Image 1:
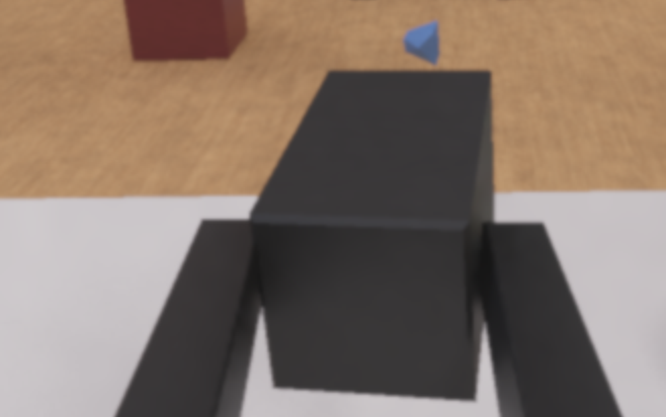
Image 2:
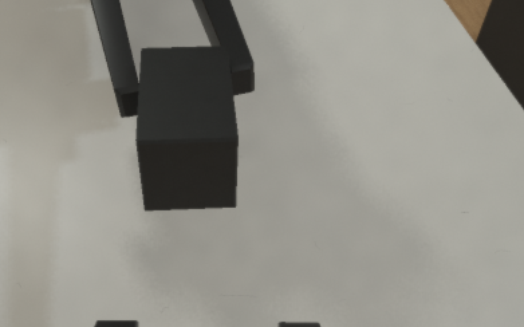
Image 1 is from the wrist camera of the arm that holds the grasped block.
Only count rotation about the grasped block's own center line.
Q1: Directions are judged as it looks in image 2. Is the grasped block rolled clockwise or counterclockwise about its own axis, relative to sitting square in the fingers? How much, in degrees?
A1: Clockwise, 4.7°
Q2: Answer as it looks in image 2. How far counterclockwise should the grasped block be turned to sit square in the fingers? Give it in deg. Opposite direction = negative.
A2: 4.7
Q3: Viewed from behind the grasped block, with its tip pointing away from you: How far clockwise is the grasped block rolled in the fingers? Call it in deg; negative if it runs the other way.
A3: -4.7
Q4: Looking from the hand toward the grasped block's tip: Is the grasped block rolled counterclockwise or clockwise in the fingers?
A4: Counterclockwise
